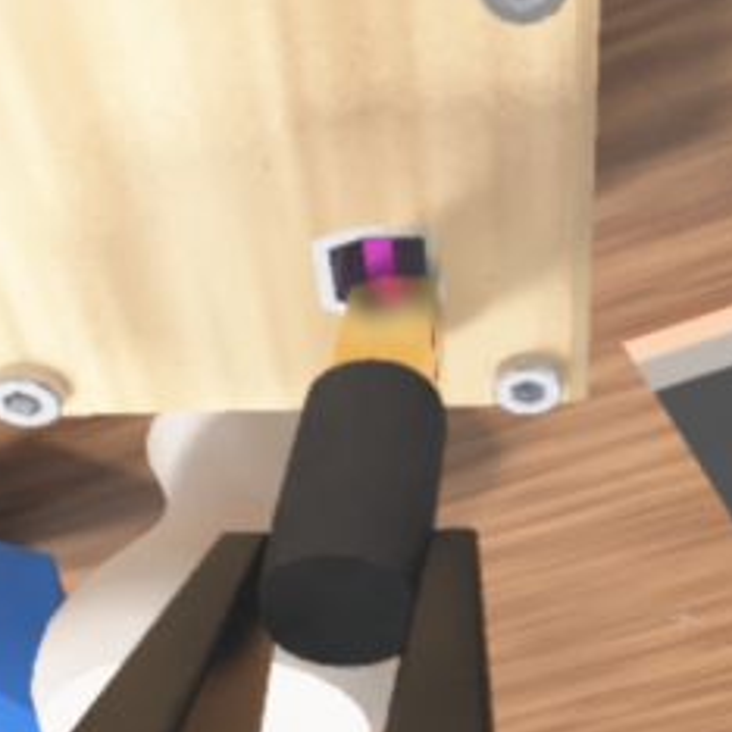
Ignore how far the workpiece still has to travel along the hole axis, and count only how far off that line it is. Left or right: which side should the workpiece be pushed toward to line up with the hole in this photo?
left
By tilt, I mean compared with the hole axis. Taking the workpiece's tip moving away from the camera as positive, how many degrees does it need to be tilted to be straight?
-4°
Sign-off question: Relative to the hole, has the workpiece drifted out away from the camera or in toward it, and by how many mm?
Out away from the camera, 3.6 mm
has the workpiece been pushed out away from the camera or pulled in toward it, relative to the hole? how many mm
pushed out away from the camera, 3.6 mm
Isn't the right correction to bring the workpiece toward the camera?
Yes
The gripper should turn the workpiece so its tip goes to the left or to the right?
So the tip goes to the left.
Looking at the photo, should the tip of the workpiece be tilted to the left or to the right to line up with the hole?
To the left.
